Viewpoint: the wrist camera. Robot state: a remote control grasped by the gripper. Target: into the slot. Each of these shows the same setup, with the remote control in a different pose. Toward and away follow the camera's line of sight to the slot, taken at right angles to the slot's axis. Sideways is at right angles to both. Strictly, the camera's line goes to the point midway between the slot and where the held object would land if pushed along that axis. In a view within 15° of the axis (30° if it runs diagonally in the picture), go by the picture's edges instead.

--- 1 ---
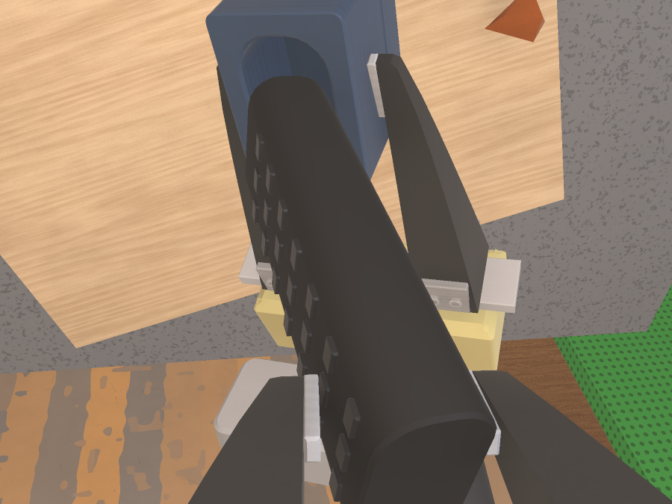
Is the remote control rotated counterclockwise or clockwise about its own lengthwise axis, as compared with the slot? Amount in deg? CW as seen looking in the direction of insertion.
clockwise, 17°

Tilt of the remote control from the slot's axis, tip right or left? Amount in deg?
left, 26°

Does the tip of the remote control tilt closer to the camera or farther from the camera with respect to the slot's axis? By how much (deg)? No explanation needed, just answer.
farther, 19°

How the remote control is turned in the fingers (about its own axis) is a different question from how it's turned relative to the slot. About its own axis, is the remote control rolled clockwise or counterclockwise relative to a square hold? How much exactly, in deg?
clockwise, 7°

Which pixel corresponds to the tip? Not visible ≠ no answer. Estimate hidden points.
(284, 139)

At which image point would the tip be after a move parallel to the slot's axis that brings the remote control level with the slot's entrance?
(301, 112)

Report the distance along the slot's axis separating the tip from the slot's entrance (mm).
12.5 mm

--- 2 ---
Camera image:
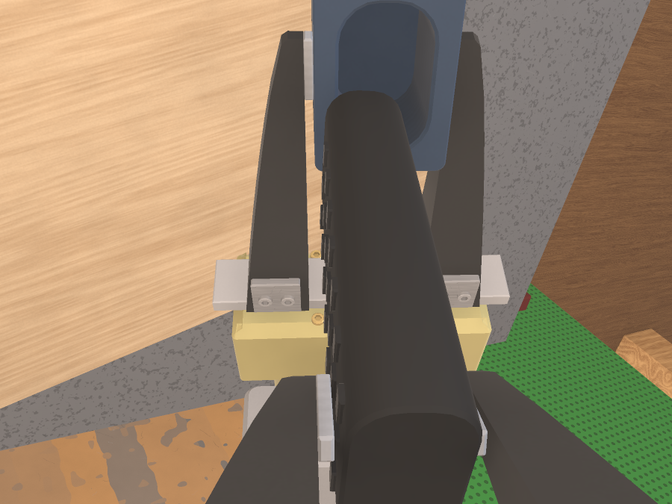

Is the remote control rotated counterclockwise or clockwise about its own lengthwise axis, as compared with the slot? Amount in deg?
clockwise, 3°

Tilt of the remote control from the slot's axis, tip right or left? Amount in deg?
0°

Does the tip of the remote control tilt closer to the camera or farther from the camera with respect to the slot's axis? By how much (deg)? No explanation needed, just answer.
0°

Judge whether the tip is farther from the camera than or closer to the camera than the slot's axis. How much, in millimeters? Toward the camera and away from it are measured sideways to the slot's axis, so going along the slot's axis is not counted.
farther, 14.3 mm

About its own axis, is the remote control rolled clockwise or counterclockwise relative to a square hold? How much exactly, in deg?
clockwise, 3°

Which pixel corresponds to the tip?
(360, 152)

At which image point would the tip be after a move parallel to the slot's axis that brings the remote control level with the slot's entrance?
(358, 140)

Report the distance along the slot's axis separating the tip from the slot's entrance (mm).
6.1 mm

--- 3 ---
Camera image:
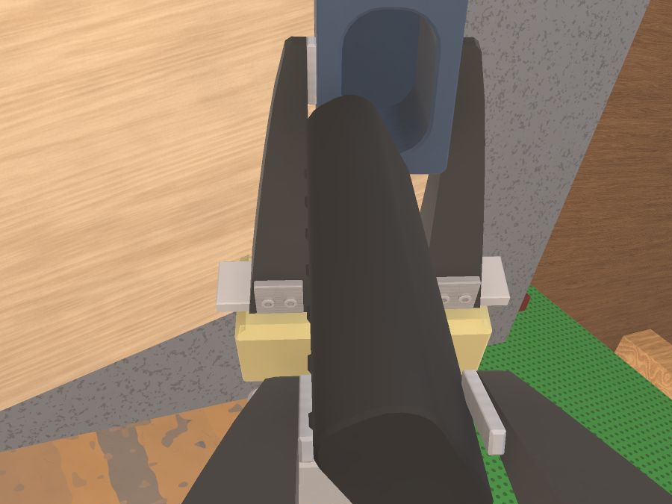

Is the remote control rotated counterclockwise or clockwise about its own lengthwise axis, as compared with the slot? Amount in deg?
counterclockwise, 28°

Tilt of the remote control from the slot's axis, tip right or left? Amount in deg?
0°

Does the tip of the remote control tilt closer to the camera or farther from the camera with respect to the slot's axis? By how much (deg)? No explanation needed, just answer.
farther, 1°

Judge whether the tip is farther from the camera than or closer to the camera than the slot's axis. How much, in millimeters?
farther, 12.9 mm

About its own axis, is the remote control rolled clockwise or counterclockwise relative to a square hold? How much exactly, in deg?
counterclockwise, 28°

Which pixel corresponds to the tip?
(359, 155)

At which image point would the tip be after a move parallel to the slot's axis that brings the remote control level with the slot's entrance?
(357, 141)

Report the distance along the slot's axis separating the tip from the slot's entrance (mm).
7.6 mm

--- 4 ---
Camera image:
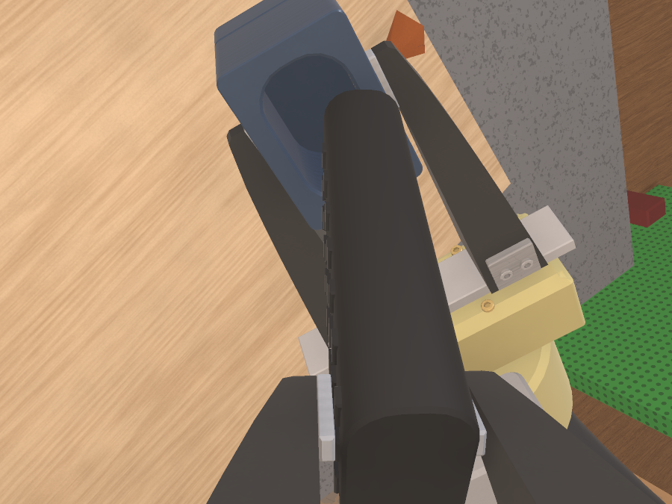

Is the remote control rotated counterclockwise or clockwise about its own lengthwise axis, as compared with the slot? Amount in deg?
clockwise, 28°

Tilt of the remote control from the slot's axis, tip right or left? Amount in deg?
right, 8°

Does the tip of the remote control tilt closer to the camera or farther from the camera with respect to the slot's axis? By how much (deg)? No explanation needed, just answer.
closer, 2°

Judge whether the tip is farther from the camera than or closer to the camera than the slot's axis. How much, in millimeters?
farther, 6.3 mm

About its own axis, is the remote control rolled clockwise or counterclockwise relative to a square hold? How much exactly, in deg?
0°

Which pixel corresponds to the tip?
(360, 151)

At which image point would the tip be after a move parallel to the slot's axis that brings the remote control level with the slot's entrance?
(356, 142)

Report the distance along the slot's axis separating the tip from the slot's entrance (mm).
6.1 mm

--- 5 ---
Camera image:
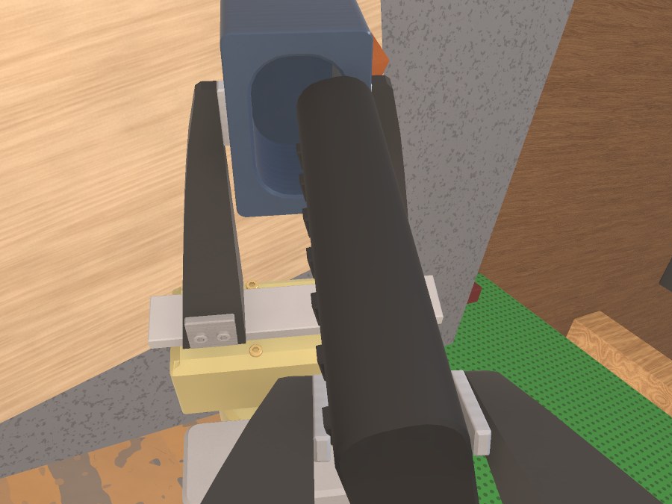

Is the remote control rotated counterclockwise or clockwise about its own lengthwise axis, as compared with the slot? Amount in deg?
counterclockwise, 13°

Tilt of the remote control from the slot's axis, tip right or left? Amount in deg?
right, 2°

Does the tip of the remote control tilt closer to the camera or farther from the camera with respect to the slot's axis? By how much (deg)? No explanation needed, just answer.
closer, 3°

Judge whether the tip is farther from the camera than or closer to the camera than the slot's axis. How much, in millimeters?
farther, 2.6 mm

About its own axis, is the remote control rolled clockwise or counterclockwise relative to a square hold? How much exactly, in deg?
counterclockwise, 13°

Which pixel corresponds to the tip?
(342, 138)

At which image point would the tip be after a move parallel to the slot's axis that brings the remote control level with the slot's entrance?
(341, 131)

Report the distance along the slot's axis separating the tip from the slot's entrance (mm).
3.6 mm
